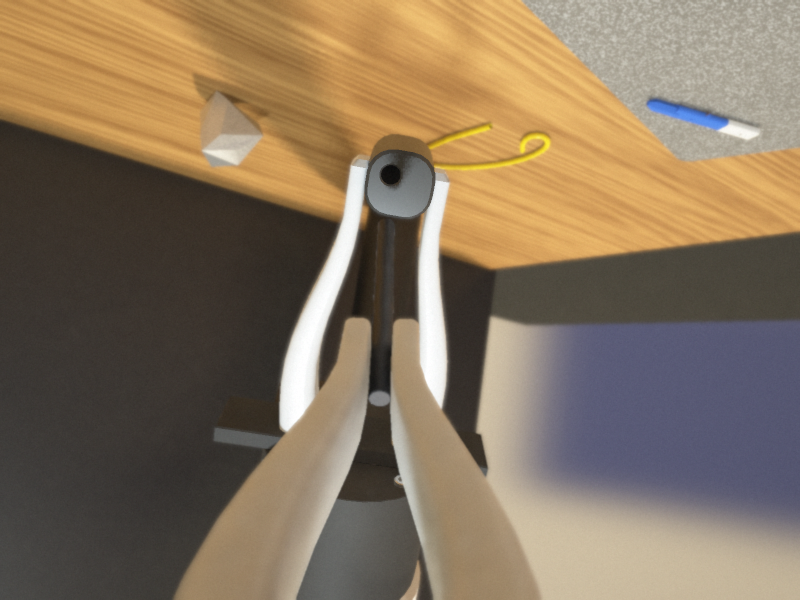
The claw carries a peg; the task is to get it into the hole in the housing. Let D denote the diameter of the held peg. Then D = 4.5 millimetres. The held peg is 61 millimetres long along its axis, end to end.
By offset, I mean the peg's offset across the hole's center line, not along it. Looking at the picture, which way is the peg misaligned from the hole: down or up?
Down
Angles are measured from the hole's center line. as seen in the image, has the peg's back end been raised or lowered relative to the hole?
it's been lowered.
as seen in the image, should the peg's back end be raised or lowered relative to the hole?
it should be raised.
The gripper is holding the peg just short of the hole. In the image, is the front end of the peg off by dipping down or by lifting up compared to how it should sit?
up
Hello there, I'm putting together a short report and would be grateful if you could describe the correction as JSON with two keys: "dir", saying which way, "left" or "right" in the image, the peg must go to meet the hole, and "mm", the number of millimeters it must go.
{"dir": "right", "mm": 1}
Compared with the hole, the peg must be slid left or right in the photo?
Right
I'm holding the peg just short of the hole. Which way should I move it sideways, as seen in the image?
Right.
